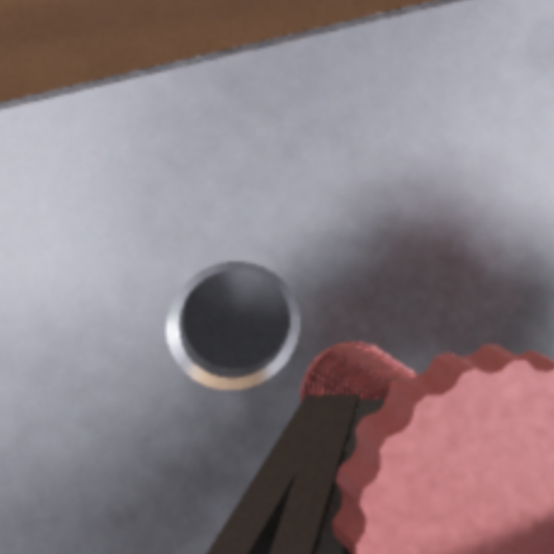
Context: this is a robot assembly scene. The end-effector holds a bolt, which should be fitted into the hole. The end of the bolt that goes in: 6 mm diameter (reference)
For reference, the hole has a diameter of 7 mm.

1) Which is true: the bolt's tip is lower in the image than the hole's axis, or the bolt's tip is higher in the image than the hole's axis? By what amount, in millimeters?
lower, 2 mm

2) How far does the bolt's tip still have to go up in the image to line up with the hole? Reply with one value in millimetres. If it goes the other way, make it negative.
2

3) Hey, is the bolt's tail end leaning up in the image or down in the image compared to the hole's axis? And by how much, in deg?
down, 0.9°

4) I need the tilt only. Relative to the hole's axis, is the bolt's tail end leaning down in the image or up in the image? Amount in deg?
down, 0.9°

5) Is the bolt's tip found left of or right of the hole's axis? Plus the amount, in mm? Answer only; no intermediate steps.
right, 7 mm

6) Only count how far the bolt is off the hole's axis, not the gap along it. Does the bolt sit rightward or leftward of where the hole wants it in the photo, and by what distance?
Rightward, 7 mm
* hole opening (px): (233, 325)
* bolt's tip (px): (347, 389)
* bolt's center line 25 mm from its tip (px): (486, 498)
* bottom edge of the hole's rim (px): (233, 380)
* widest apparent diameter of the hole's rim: 114 px
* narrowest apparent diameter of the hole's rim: 107 px
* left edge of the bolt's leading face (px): (298, 394)
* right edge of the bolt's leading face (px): (394, 384)

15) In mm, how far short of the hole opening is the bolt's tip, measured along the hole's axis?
Hard to tell when looking along the axis: about 3 to 17 mm. A side view would settle it.
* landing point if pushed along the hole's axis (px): (348, 358)
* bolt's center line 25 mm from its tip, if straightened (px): (343, 503)
